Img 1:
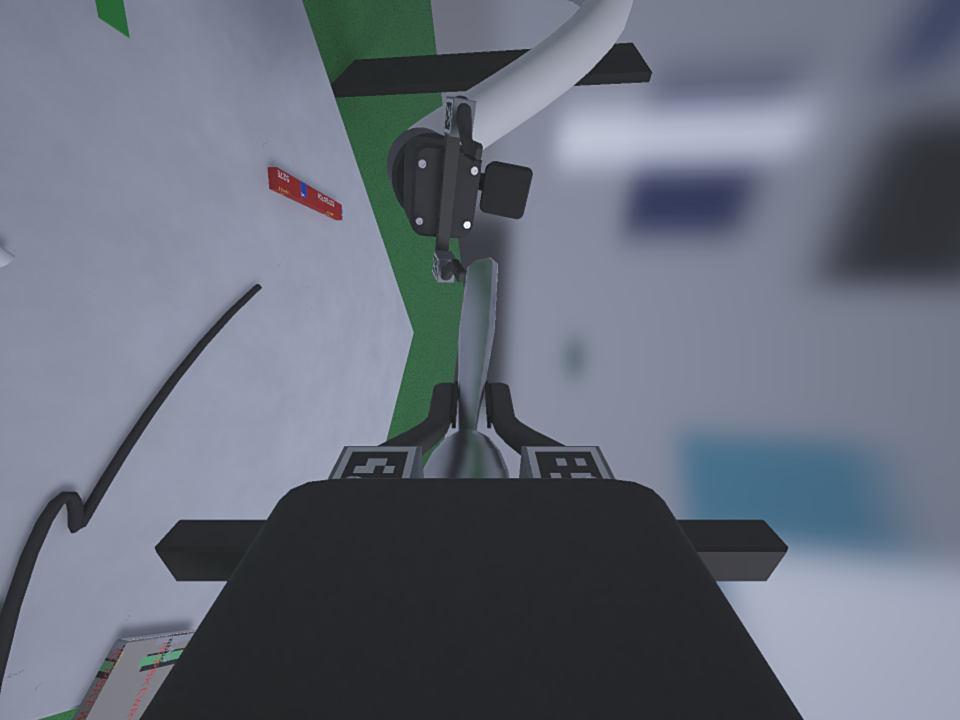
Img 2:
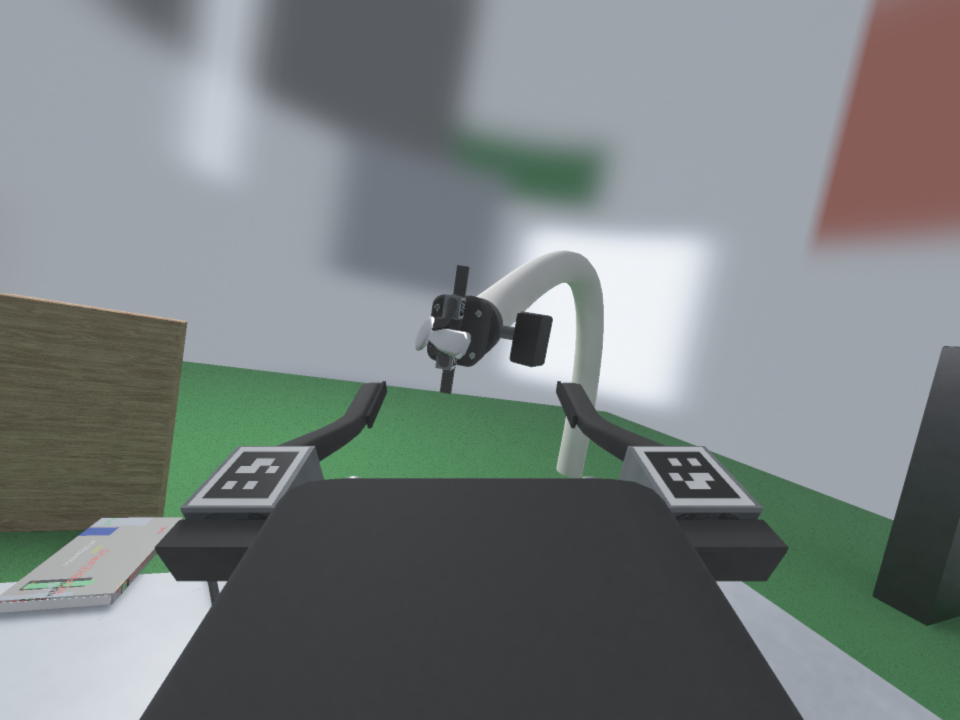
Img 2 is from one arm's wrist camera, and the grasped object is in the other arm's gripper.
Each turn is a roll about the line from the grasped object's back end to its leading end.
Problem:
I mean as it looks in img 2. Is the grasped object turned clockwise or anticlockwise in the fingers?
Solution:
Clockwise
